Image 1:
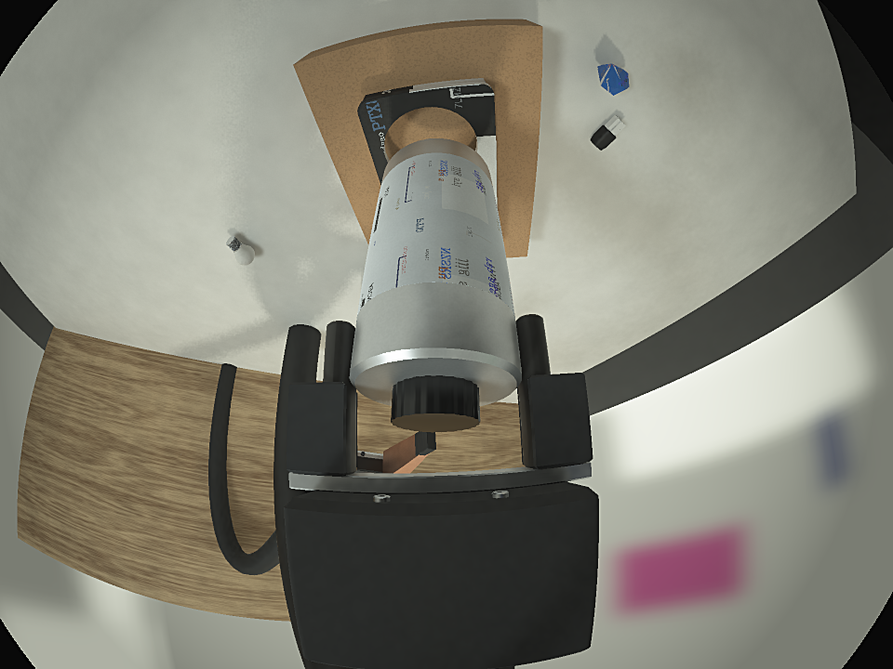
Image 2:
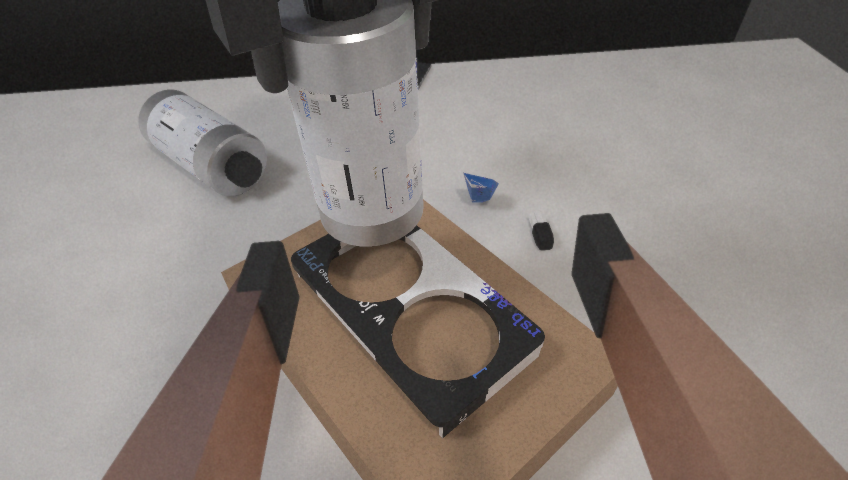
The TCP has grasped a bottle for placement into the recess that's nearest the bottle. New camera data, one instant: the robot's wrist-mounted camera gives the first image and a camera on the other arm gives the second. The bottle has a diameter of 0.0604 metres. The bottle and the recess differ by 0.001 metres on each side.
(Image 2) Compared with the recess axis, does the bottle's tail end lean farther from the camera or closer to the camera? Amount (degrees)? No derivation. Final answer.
1.1 degrees closer
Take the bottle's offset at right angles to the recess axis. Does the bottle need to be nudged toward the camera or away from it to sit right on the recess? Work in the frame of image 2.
Toward it
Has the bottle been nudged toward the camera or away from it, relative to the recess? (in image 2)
Away from it
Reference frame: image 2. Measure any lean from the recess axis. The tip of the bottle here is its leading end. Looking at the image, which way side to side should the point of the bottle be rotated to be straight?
Left
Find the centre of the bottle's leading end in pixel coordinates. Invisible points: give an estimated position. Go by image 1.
(436, 182)
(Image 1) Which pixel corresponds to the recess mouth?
(430, 148)
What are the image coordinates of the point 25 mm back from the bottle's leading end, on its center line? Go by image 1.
(436, 210)
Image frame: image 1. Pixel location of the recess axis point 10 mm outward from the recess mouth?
(431, 155)
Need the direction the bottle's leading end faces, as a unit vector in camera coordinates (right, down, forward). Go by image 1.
[0.00, -0.90, 0.44]
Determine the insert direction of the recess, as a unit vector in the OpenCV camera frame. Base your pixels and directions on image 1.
[-0.03, -0.90, 0.44]
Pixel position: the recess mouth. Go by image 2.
(374, 263)
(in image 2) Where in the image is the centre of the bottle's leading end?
(372, 210)
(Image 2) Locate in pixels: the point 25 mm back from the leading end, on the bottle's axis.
(367, 178)
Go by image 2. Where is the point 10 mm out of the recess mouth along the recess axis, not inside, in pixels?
(373, 253)
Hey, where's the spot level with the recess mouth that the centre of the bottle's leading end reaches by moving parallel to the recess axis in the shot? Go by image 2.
(377, 261)
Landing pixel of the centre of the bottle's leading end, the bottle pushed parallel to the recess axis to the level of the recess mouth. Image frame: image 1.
(434, 147)
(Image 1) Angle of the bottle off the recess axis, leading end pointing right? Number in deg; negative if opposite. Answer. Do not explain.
2.0
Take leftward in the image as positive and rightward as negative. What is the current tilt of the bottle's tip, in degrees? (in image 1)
-2.0°
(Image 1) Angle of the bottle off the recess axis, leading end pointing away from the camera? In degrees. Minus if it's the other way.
-0.3
